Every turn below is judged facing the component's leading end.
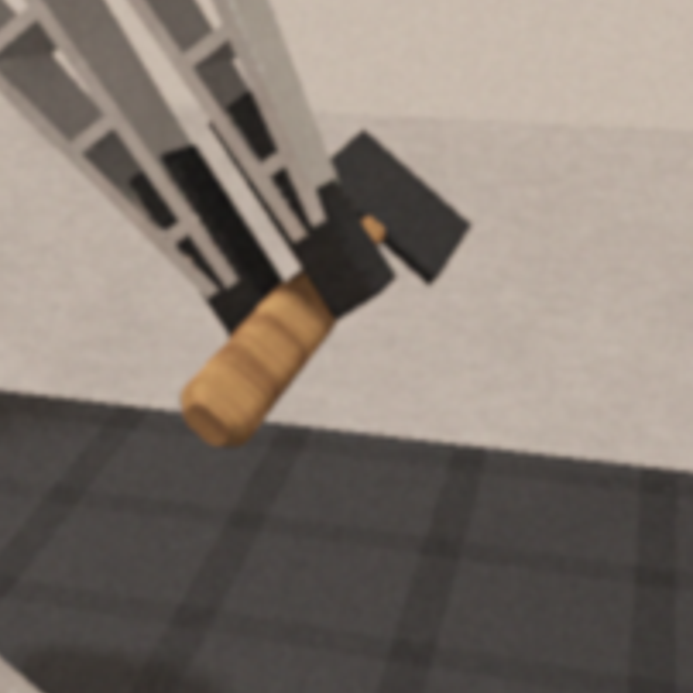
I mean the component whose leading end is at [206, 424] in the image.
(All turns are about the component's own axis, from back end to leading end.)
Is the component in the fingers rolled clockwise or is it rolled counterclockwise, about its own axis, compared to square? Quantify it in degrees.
15° counterclockwise
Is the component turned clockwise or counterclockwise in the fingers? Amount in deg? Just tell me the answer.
15° counterclockwise
